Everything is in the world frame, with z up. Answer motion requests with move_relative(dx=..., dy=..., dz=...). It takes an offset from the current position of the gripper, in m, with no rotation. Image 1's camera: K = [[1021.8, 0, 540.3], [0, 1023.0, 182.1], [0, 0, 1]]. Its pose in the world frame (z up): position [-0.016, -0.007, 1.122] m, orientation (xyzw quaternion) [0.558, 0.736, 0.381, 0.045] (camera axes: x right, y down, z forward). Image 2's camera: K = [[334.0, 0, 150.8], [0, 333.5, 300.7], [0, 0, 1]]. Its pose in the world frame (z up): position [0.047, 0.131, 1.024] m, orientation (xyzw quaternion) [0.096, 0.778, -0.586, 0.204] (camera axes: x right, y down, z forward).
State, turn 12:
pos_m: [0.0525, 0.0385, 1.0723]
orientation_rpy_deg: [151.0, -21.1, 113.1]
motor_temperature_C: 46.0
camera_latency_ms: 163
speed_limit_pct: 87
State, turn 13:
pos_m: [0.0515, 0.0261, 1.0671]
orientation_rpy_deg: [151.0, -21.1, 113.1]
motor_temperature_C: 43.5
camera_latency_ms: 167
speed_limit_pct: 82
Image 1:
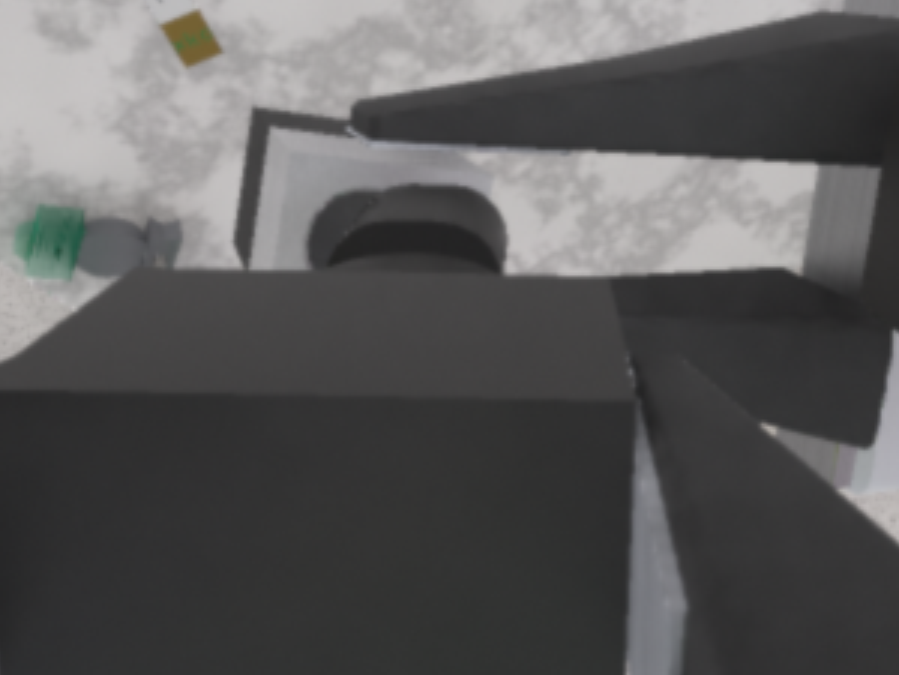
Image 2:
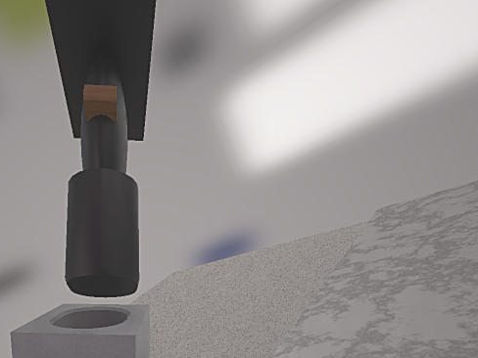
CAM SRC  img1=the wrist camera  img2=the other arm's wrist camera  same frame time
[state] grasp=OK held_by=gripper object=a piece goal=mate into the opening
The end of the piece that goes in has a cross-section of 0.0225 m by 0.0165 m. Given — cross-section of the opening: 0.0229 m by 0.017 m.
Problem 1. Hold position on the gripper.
move_relative(dx=0.0000, dy=0.0000, dz=0.0000)
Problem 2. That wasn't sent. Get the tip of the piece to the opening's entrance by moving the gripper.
move_relative(dx=0.0074, dy=-0.0040, dz=-0.0060)
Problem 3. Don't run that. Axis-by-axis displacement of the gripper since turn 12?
[-0.0010, -0.0124, -0.0052]
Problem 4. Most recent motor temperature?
43.5 C
